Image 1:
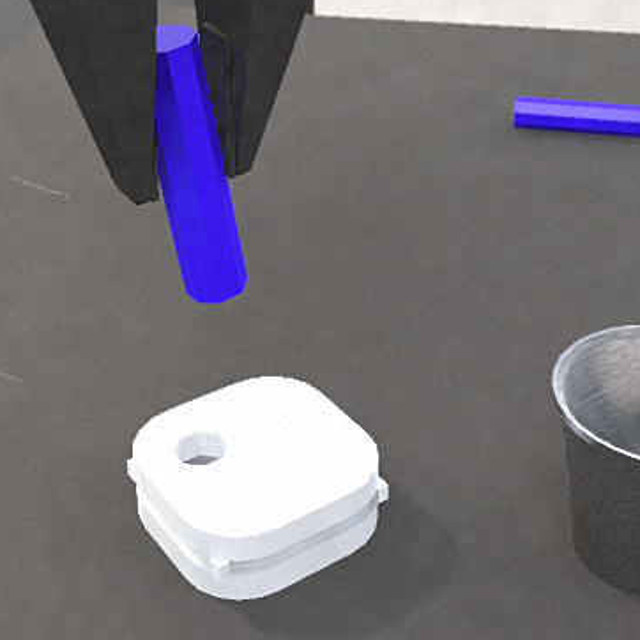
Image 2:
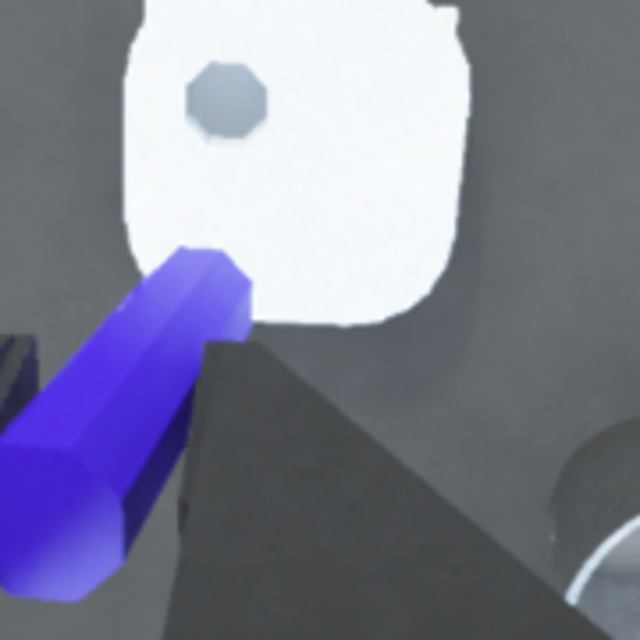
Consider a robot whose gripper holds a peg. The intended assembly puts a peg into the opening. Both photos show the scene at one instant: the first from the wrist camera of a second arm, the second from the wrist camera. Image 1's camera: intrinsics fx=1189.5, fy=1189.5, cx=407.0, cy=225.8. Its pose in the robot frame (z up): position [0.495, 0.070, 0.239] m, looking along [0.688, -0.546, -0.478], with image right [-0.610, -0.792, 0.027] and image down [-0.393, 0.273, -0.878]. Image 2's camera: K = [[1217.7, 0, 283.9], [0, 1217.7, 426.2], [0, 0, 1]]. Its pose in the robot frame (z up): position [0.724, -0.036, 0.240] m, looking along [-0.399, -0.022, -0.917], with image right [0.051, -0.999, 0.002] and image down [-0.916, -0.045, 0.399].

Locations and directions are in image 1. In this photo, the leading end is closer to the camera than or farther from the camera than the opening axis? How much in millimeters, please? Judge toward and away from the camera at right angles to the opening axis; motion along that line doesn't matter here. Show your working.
Leading end at x=217, y=285, opening at x=201, y=448
Gap along the axis ≈ 51.4 mm
Pushed straight in, it lands at x=228, y=479
Its miss has a component of 33.5 px closer to the camera
Scale that way ≈ 2.81 px/mm
Offset = 33.5 / 2.81 = 11.9 mm
So: closer, 11.9 mm

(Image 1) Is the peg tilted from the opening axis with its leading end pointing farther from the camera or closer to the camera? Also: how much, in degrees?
farther, 3 deg

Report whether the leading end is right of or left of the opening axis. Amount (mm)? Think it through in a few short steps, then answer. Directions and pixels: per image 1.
Leading end at x=217, y=285, opening at x=201, y=448
Gap along the axis ≈ 51.4 mm
Pushed straight in, it lands at x=228, y=479
Its miss has a component of 25.1 px right
Scale that way ≈ 4.4 px/mm
Offset = 25.1 / 4.4 = 5.7 mm
So: right, 5.7 mm

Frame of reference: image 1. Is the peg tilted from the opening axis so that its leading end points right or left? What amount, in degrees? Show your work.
Leading end at x=217, y=285
50 mm back along its center line: x=168, y=65
If it were straight, that would be at x=203, y=56
The difference has a component of 36.3 px left
At about 5.5 px/mm, that's 36.3 / 5.5 = 6.6 mm
Its back end leans asin(6.6 / 50) = 8° that way, so its leading end points right
So: right, 8 deg
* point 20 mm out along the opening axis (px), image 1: x=196, y=378
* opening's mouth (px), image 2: x=226, y=105
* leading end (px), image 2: x=200, y=299
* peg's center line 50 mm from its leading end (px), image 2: x=62, y=491
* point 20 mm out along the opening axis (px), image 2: x=220, y=129
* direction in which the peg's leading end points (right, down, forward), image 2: [0.14, -0.38, 0.92]
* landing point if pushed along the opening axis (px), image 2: x=221, y=195
